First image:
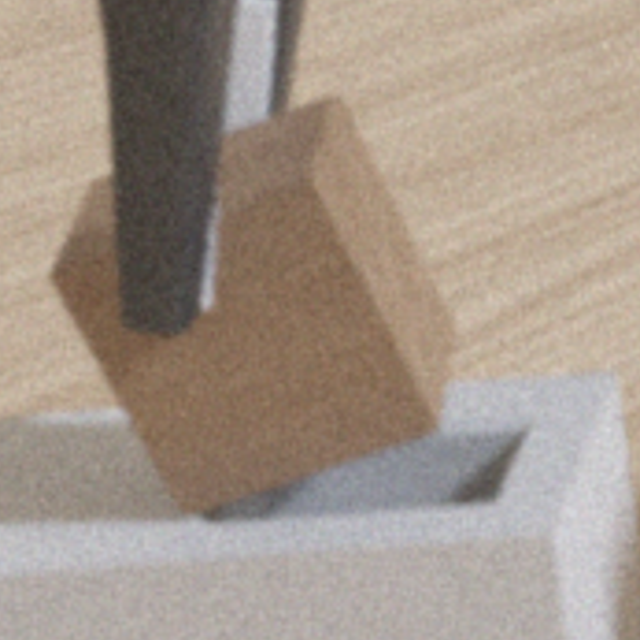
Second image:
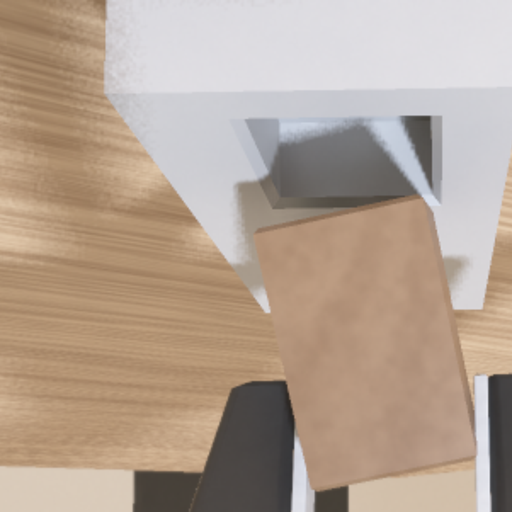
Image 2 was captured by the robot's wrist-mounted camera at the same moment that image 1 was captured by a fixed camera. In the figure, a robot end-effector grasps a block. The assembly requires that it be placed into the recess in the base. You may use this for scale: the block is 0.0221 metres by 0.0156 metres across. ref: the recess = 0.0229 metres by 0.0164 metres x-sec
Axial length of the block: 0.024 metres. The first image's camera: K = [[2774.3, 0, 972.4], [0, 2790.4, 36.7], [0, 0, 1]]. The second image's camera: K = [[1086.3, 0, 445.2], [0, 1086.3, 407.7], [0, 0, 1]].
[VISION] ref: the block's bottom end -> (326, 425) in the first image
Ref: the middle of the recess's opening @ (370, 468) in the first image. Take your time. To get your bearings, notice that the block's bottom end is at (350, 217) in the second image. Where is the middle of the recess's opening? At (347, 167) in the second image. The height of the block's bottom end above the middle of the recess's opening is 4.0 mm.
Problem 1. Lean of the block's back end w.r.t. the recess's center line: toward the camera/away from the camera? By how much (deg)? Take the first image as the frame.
Toward, 7°
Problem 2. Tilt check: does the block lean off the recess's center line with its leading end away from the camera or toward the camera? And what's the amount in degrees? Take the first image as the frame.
Away, 7°
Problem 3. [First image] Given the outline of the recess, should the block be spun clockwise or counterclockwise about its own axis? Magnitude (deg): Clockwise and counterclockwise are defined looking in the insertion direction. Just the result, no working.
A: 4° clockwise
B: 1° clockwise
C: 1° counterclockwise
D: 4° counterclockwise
A
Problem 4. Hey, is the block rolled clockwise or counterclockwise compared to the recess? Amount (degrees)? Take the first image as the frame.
Counterclockwise, 4°
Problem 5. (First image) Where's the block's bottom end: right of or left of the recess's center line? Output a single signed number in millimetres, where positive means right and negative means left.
-3
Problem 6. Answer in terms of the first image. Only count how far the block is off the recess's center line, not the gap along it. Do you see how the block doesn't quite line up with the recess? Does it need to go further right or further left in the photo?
It needs to go further right.
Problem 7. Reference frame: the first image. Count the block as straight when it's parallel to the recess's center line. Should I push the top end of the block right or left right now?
Right
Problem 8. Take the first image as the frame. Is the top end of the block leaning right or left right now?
Left
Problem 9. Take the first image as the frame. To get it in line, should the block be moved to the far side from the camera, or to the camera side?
To the camera side, 1 mm.
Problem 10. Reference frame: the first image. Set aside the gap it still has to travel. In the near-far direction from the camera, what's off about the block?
It's too far from the camera.
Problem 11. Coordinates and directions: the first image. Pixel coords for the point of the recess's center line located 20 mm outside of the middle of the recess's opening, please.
(334, 238)
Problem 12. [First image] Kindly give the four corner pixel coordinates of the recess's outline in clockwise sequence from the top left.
(260, 439), (524, 418), (487, 499), (205, 520)
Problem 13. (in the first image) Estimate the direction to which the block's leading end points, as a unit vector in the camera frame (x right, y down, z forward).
[0.33, 0.85, 0.41]
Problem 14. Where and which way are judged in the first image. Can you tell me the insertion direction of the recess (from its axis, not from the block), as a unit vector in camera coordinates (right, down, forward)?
[0.09, 0.96, 0.25]
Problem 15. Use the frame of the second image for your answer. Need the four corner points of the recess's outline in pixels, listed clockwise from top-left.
(241, 123), (431, 119), (432, 203), (279, 206)
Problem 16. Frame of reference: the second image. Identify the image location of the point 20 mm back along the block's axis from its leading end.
(393, 413)
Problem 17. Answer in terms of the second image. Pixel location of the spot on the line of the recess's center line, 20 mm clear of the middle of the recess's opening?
(349, 371)
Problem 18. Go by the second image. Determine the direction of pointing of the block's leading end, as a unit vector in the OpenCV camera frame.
[-0.20, -0.97, -0.12]
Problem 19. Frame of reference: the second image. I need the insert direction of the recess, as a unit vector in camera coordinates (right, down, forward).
[-0.02, -0.99, 0.13]
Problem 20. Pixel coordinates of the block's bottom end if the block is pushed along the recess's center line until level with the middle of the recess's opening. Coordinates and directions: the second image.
(350, 178)
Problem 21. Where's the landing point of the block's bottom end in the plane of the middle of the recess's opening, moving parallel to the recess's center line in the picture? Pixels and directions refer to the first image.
(334, 471)
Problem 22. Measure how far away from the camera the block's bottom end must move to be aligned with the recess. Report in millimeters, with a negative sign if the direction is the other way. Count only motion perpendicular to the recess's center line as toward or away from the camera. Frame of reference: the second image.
-3
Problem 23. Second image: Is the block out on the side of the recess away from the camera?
Yes
